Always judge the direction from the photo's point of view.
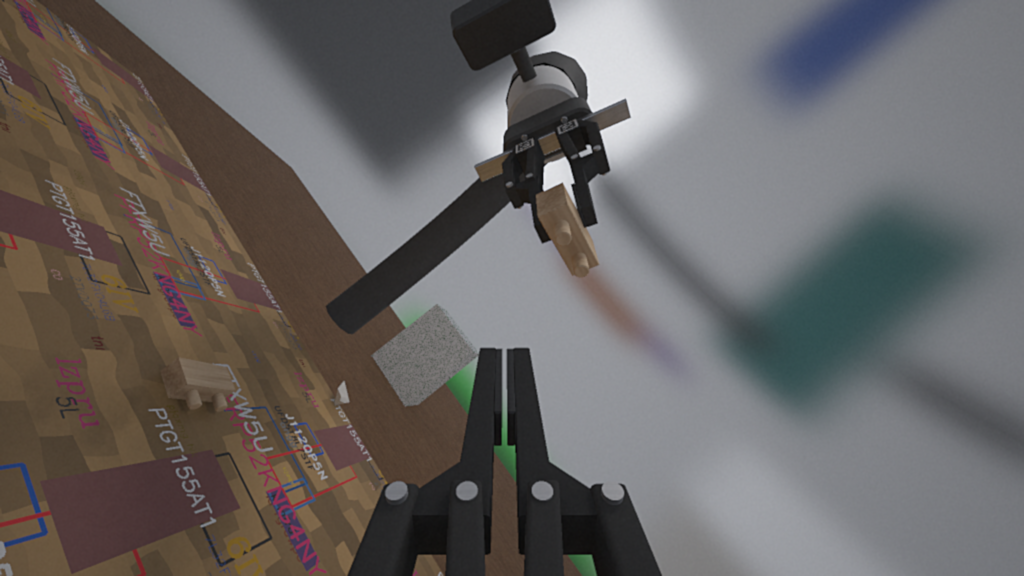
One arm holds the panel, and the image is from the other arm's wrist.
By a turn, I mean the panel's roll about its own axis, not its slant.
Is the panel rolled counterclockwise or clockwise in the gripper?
counterclockwise
